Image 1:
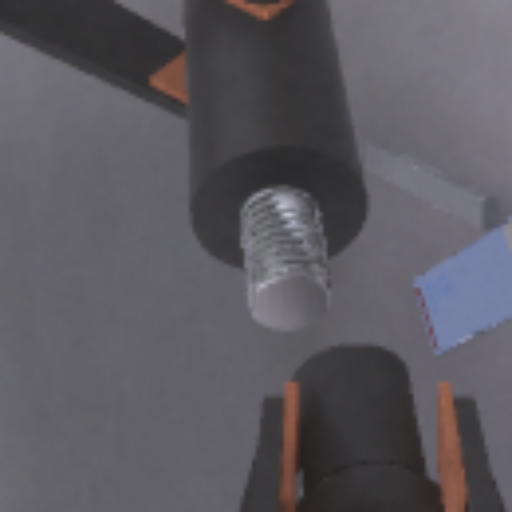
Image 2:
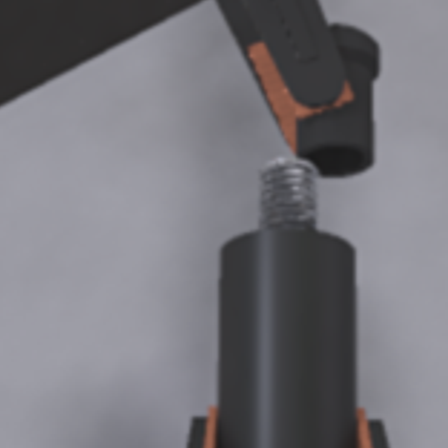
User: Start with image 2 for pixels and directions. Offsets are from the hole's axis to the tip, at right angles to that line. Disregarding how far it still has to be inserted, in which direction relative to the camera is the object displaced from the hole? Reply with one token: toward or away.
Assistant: toward

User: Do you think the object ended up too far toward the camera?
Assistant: Yes

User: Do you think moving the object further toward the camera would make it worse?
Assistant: Yes

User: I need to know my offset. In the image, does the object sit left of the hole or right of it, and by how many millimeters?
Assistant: Left of it, 8.0 mm

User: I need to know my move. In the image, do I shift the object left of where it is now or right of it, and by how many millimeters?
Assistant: Right of it, 8.0 mm

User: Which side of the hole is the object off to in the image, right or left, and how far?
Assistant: Left, 8.0 mm
